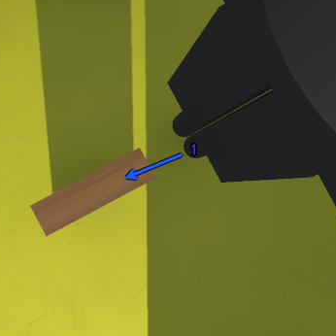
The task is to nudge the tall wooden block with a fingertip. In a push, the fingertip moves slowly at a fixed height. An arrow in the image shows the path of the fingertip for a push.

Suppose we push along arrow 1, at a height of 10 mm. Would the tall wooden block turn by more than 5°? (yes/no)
no
